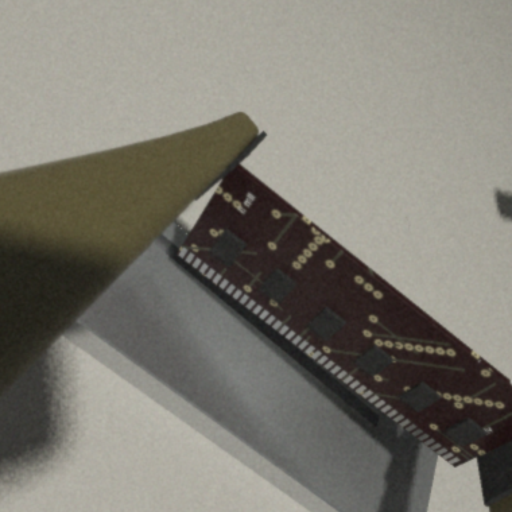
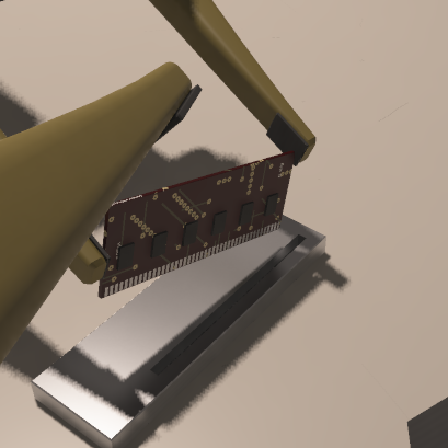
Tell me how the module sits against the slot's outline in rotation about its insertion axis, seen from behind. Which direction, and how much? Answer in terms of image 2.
Clockwise, 7.8 degrees
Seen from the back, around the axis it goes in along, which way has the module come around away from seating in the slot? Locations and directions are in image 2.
Clockwise
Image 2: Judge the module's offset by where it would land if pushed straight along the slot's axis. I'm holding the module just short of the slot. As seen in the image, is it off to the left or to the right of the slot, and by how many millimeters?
To the left, 13.5 mm
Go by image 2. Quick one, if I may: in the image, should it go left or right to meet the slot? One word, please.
right
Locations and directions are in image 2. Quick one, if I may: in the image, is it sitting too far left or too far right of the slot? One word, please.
left
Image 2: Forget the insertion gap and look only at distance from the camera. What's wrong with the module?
Too far from the camera.
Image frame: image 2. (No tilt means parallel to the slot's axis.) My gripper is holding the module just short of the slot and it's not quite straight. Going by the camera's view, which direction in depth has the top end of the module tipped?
Away from the camera
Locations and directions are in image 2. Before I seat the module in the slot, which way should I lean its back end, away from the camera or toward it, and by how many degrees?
Toward the camera, by 10.8 degrees.
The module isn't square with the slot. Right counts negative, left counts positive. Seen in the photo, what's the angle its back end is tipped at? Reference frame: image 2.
-9.2°
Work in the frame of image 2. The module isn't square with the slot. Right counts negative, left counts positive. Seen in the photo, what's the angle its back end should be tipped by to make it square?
9.2°
